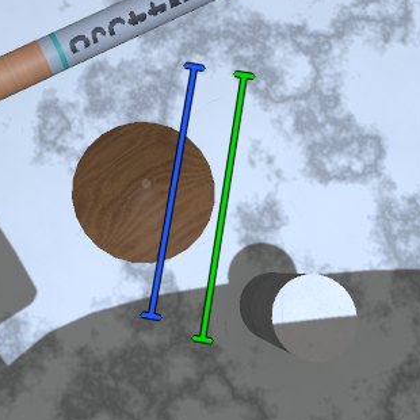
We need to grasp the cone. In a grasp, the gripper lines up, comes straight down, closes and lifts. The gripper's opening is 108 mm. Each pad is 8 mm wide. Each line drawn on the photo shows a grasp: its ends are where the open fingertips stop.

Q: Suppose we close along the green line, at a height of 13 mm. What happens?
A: The fingers miss it, and close on air.
